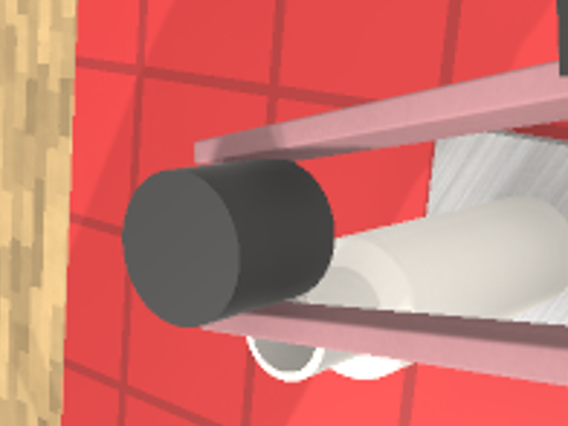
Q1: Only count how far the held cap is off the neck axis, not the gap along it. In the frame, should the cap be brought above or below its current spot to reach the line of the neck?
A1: Below

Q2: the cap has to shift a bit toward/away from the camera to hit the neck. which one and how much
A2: away, 9.8 mm
